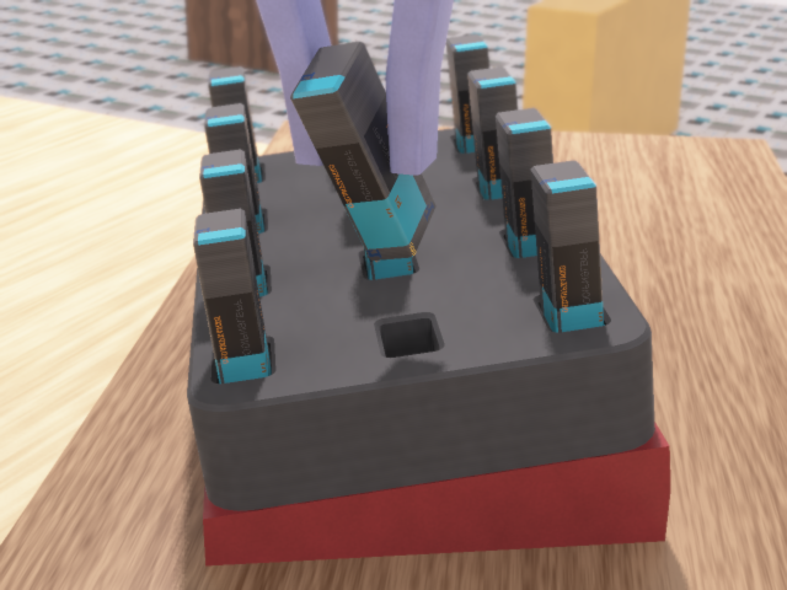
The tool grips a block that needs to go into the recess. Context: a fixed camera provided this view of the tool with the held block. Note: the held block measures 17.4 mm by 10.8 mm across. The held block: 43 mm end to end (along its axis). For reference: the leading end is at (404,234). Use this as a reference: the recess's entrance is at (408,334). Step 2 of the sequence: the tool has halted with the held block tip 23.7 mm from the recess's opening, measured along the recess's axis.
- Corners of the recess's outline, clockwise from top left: (377,320), (429,313), (441,348), (386,356)
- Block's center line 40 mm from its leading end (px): (332,81)
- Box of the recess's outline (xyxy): [377, 313, 441, 356]
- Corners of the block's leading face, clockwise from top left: (396,212), (434,208), (413,257), (373,260)
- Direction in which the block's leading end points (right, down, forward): [0.36, 0.73, 0.59]
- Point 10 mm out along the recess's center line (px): (403,293)
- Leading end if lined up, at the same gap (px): (396,235)
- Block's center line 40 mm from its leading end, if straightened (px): (382,51)
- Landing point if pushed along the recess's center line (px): (416,332)
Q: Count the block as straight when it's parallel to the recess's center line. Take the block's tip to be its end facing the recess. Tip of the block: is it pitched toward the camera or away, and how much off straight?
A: Away, 14°
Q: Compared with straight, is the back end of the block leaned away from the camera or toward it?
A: Toward the camera
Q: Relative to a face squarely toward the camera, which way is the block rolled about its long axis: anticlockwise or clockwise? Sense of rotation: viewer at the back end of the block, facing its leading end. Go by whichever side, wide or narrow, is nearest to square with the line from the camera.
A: Clockwise
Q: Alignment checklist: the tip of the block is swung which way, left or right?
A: right
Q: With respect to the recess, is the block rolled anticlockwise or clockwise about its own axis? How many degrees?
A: Clockwise, 29 degrees
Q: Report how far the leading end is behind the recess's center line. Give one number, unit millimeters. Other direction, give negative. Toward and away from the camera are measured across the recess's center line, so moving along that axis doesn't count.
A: 0
